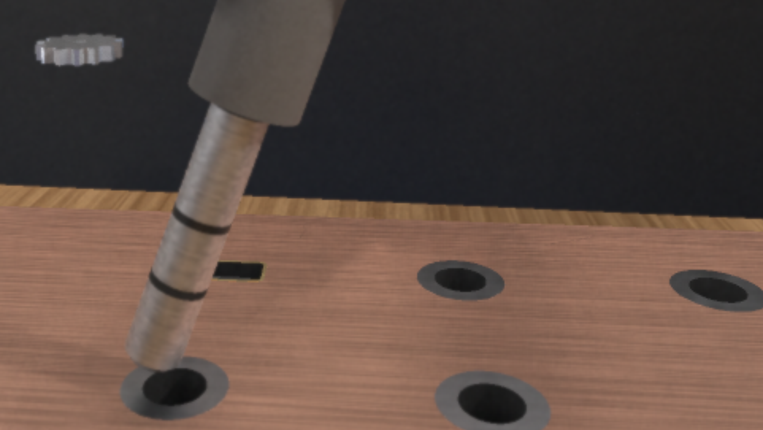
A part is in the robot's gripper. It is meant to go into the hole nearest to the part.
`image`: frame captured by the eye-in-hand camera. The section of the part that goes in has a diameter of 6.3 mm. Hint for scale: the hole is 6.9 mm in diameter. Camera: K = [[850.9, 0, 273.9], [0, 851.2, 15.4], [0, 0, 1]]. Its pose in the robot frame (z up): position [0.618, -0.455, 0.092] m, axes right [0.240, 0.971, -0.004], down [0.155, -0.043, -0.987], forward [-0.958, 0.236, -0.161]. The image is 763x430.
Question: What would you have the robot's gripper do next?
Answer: Tilt the part's top 20° to the left, pivoting on its tip. Shift the part 2.6 mm to the right and 1.0 mm nearer to the camera. Then push it straight in.
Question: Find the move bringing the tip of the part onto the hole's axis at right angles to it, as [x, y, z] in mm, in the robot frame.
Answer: [1.2, 2.5, 0.0]
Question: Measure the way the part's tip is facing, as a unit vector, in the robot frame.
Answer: [-0.05, -0.34, -0.94]
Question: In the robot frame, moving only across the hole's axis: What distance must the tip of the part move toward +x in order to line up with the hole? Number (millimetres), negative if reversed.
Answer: +1.2
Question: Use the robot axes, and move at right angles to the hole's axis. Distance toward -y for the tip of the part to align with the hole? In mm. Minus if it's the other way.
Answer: -2.5
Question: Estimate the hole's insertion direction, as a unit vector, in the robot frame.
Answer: [0.00, 0.00, -1.00]
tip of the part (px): (150, 359)
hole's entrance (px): (174, 386)
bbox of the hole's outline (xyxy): [142, 368, 207, 406]
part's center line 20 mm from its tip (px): (211, 189)
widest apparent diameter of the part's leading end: 41 px
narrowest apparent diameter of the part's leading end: 22 px
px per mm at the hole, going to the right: 9.4
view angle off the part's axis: 60°
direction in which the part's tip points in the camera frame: [-0.34, 0.93, 0.12]
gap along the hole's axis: 2.8 mm
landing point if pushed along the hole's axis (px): (150, 383)
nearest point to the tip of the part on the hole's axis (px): (174, 362)
